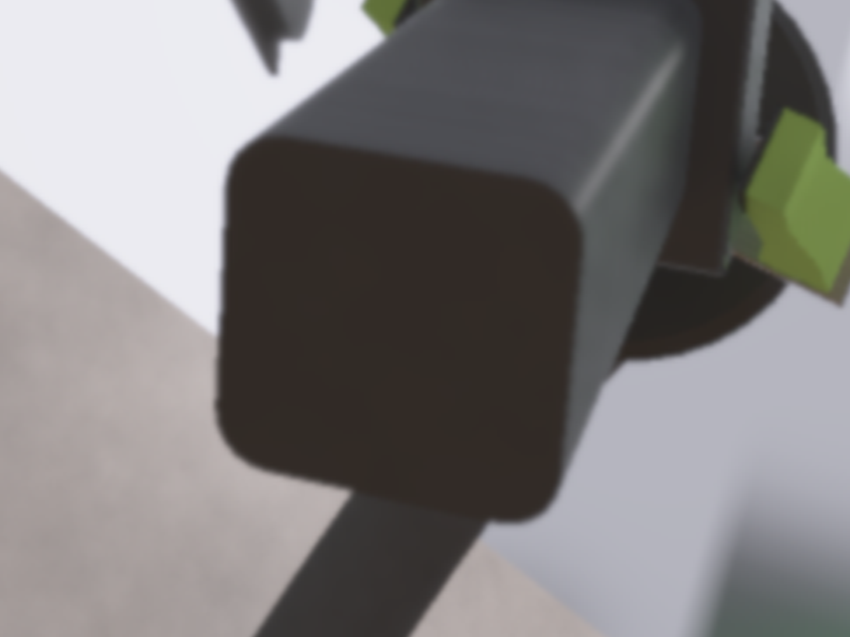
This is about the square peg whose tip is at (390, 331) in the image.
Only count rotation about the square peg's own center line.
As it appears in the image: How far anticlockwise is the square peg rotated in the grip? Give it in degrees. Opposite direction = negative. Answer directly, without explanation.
+15
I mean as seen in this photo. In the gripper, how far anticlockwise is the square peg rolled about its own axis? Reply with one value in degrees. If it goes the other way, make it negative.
+15
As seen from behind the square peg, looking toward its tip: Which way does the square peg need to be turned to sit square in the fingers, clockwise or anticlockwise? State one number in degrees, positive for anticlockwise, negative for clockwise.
+15
